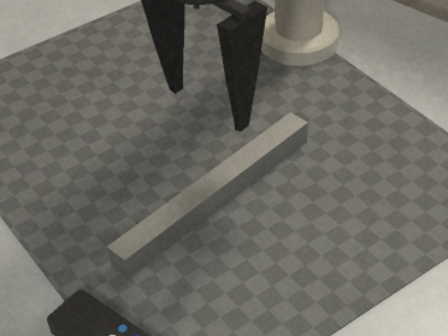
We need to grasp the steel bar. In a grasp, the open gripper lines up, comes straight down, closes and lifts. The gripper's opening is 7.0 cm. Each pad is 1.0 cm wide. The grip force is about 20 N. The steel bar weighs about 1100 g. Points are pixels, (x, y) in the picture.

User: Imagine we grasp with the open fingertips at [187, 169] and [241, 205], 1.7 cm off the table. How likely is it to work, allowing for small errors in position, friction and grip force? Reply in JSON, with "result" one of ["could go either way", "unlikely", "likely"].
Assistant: {"result": "likely"}
